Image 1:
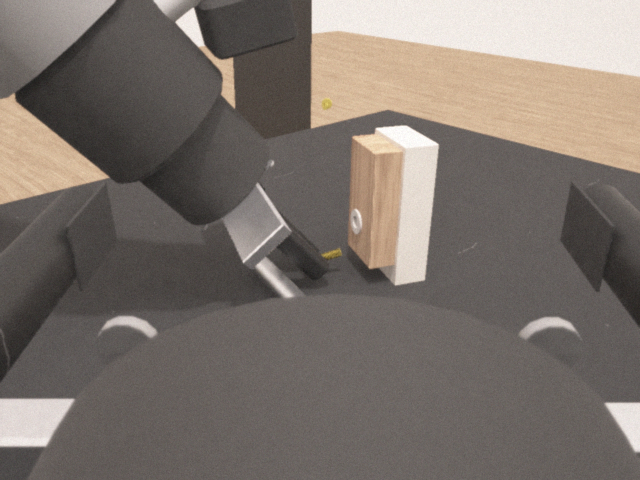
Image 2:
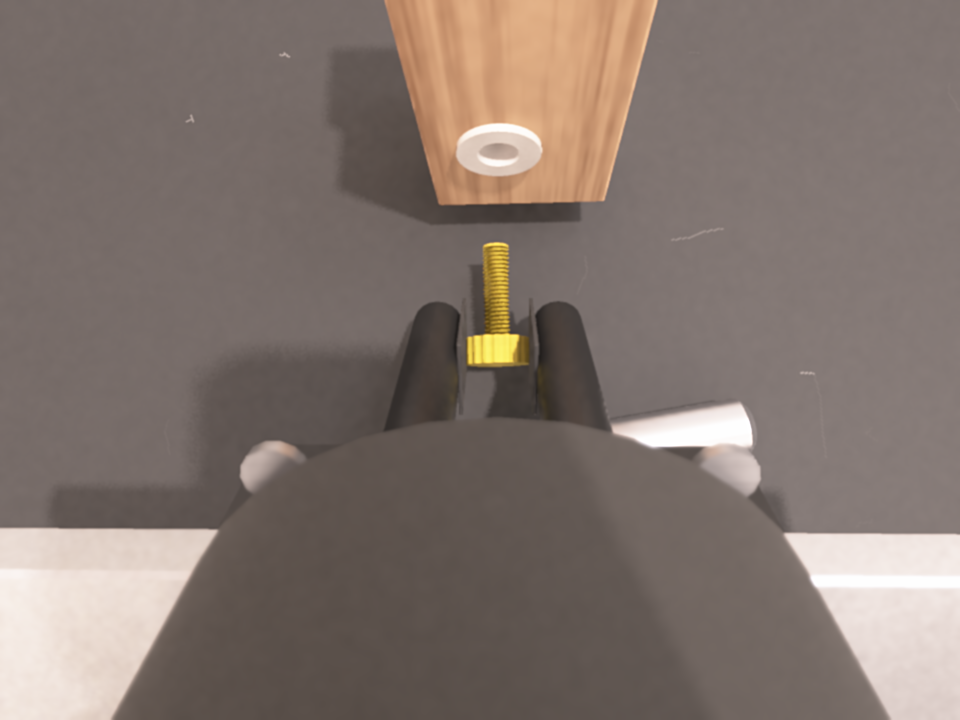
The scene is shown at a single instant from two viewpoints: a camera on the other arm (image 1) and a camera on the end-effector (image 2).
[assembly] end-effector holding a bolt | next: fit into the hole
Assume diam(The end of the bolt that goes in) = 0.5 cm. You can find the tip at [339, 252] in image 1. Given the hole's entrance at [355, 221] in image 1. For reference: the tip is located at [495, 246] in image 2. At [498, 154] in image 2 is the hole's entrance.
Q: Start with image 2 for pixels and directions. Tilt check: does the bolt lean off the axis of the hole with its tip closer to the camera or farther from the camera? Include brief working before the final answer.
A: Tip at [495, 246]
20 mm back along its center line: [497, 352]
If it were straight, that would be at [495, 349]
The difference has a component of 4.0 px farther from the camera
At about 1.31 px/mm, that's 4.0 / 1.31 = 3.1 mm
Its tail end leans asin(3.1 / 20) = 9° that way, so its tip points closer to the camera
So: closer
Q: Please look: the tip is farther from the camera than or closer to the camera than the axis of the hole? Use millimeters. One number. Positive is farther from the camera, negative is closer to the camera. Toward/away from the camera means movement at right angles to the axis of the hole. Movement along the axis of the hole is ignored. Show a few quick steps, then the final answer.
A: Image 2: tip at [495, 246], hole at [498, 154]
Image 1: tip at [339, 252], hole at [355, 221]
Let g be the gap along the axis, d the offset away from image 2's camera, and s the offset to the right in image 2
s ≈ -0.6 mm
In image 2 it looks 16.4 mm out along the axis: 0.86 g + 0.51 d = 16.4
In image 1 it looks 16.0 mm across the axis (down is positive): 0.88 d + 0.48 s = 16.0
Solving: g = 8.1 mm, d = 18.5 mm
So: 18.5
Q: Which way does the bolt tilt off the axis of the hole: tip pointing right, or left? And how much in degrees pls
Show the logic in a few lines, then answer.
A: Tip at [495, 246]
20 mm back along its center line: [497, 352]
If it were straight, that would be at [495, 349]
The difference has a component of 1.8 px right
At about 5.46 px/mm, that's 1.8 / 5.46 = 0.3 mm
Its tail end leans asin(0.3 / 20) = 1° that way, so its tip points left
So: left, 1°
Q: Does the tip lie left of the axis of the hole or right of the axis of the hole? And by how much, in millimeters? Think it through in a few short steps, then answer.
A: Tip at [495, 246], hole at [498, 154]
Gap along the axis ≈ 8.1 mm
Pushed straight in, it lands at [495, 206]
Its miss has a component of 3.2 px left
Scale that way ≈ 5.65 px/mm
Offset = 3.2 / 5.65 = 0.6 mm
So: left, 0.6 mm
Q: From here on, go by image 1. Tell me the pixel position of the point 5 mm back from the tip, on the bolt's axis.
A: [331, 254]
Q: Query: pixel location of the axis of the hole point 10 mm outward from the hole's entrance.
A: [338, 224]
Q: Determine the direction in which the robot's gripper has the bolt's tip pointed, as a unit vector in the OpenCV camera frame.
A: [0.93, -0.28, 0.25]
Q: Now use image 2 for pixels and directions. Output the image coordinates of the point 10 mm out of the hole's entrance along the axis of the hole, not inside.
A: [498, 211]
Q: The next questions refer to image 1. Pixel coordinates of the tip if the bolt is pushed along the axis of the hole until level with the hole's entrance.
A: [353, 250]
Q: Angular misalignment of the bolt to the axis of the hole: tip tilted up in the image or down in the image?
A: up
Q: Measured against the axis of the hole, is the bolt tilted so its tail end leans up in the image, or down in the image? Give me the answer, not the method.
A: down
